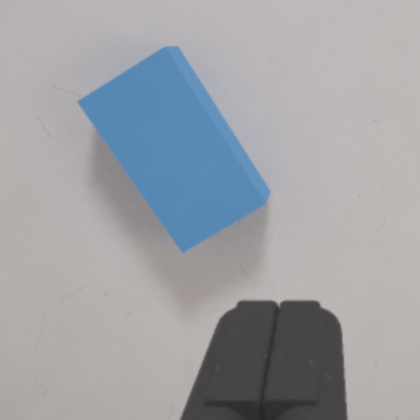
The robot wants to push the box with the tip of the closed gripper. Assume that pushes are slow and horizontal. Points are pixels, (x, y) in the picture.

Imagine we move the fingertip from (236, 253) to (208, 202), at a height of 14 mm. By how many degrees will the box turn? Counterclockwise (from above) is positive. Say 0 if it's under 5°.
0
